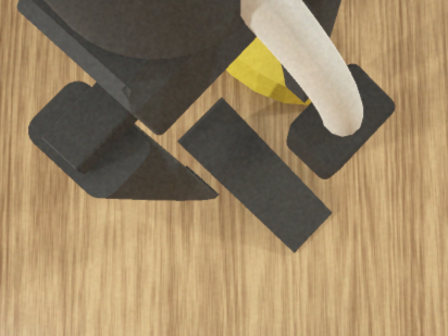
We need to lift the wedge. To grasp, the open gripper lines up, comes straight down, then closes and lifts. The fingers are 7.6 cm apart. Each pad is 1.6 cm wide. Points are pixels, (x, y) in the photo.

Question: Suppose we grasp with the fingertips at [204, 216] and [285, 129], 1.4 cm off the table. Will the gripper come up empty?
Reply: No.
